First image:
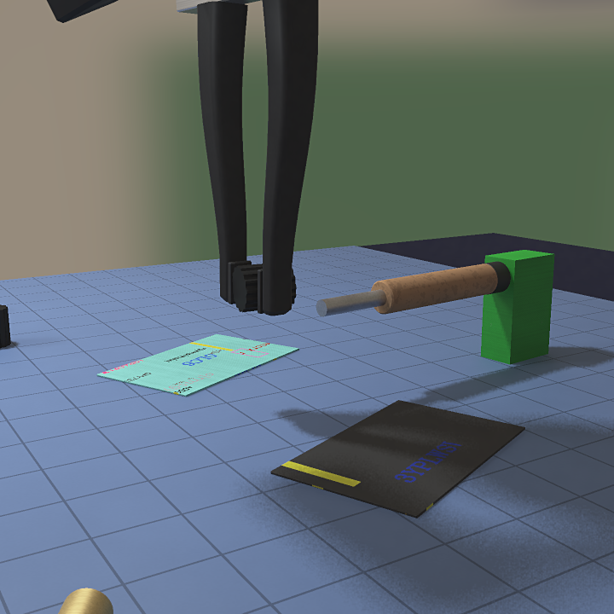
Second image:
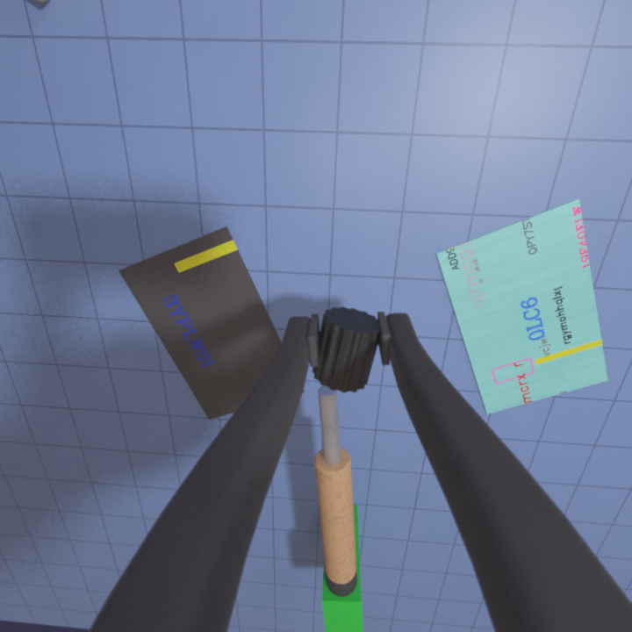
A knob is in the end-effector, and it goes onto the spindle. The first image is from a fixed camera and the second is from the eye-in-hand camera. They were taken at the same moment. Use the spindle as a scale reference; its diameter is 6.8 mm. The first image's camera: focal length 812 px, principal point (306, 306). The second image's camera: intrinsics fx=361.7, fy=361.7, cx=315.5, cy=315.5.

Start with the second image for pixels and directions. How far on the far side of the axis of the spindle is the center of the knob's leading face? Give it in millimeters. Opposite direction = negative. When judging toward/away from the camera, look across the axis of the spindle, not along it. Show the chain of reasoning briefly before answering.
The second image: leading end at (339, 375), spindle at (327, 390)
The first image: leading end at (287, 284), spindle at (321, 308)
Let g be the gap along the axis, d the offset away from the second image's camera, and s the offset to the right in the second image
s ≈ 4.4 mm
In the second image it looks 4.2 mm out along the axis: 0.82 g + 0.57 d - 0.01 s = 4.2
In the first image it looks -11.4 mm across the axis (down is positive): 0.98 d - 0.22 s = -11.4
Solving: g = 12.6 mm, d = -10.6 mm
=> -10.6
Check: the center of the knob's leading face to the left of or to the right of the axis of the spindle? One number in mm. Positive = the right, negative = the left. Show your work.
Leading end at (339, 375), spindle at (327, 390)
Gap along the axis ≈ 12.6 mm
Pushed straight on, it lands at (341, 408)
Its miss has a component of 13.0 px to the right
Scale that way ≈ 2.93 px/mm
Offset = 13.0 / 2.93 = 4.4 mm
=> 4.4
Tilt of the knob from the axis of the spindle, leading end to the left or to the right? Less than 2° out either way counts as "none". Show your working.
Leading end at (339, 375)
10 mm back along its center line: (346, 348)
If it were straight, that would be at (338, 347)
The difference has a component of 8.2 px to the right
At about 3.3 px/mm, that's 8.2 / 3.3 = 2.5 mm
Its tail end leans asin(2.5 / 10) = 14° that way, so its leading end points to the left
=> left
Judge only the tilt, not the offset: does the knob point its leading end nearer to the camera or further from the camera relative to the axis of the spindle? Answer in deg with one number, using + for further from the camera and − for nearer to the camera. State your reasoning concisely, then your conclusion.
Leading end at (339, 375)
10 mm back along its center line: (346, 348)
If it were straight, that would be at (338, 347)
The difference has a component of 0.0 px nearer to the camera
At about 1.58 px/mm, that's 0.0 / 1.58 = 0.0 mm
Its tail end leans asin(0.0 / 10) = 0° that way
=> 0
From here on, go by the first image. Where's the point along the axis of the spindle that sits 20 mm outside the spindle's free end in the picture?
(280, 315)
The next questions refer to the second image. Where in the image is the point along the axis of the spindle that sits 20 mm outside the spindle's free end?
(323, 340)
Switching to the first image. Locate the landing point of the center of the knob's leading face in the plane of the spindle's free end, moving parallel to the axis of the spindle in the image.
(313, 280)
